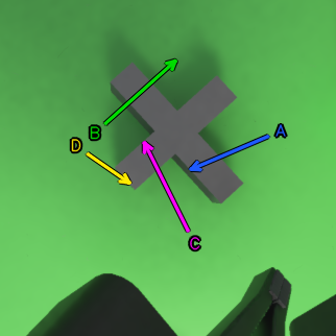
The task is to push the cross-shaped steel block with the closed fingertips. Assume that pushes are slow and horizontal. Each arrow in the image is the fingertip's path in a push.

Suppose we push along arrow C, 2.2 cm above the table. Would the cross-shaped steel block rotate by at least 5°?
Yes.
